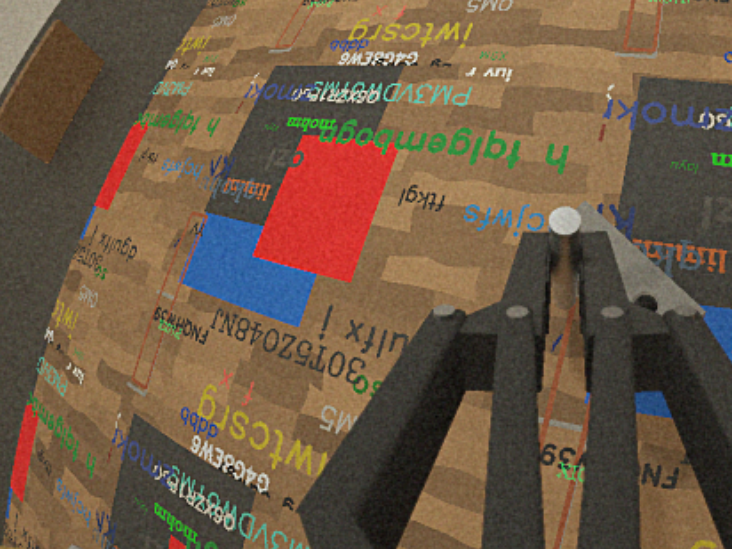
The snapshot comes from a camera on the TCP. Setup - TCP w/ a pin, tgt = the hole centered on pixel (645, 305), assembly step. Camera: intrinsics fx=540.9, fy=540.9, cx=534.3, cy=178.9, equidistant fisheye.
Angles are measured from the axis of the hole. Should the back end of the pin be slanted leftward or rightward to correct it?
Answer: It should be slanted leftward.

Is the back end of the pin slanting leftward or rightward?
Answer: It slants rightward.

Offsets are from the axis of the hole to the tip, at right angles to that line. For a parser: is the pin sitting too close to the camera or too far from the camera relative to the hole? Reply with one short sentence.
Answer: It is too far from the camera.

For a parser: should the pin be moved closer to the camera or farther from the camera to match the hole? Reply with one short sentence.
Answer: It should be moved closer to the camera.

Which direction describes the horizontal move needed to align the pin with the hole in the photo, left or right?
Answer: Right
